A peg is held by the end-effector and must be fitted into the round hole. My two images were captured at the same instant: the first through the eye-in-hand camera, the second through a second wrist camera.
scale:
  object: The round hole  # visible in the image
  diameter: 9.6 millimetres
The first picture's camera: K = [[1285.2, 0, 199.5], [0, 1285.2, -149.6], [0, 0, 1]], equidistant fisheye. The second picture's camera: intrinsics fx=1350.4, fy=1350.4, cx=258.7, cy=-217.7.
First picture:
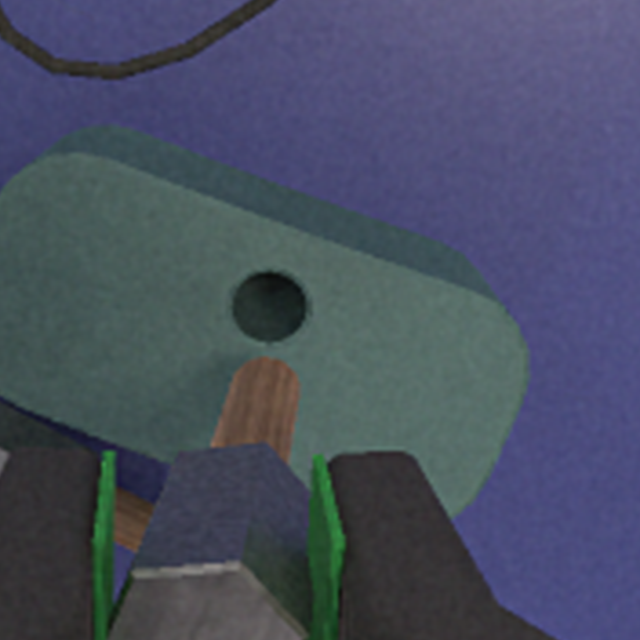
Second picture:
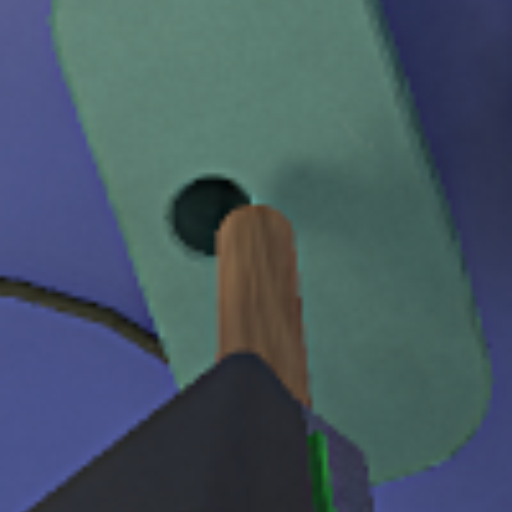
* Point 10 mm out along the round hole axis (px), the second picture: [207, 260]
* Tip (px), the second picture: [255, 240]
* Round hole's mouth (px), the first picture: [269, 308]
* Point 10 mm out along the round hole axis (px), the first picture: [269, 330]
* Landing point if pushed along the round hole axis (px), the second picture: [258, 187]
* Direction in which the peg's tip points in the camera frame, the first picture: [0.12, 0.09, 0.99]
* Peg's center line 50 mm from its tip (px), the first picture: [218, 578]
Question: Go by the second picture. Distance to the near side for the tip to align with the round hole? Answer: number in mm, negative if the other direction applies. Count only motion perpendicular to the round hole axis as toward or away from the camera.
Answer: -4.3
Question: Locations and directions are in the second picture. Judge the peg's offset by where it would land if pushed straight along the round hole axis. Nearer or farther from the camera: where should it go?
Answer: farther
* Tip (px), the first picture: [265, 389]
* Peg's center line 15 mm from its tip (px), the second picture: [259, 322]
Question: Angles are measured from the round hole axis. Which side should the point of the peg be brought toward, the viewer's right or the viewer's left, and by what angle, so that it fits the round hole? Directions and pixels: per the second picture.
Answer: The viewer's right, 3°
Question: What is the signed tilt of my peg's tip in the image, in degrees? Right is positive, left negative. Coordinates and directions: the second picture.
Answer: -3°
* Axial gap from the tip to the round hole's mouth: 13.0 mm
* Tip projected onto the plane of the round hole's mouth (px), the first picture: [265, 357]
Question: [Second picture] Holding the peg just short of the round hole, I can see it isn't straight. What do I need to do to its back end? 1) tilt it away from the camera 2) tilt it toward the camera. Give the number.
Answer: 2
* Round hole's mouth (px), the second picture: [212, 219]
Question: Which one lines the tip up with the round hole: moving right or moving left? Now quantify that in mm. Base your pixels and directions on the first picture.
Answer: Right, 0.5 mm
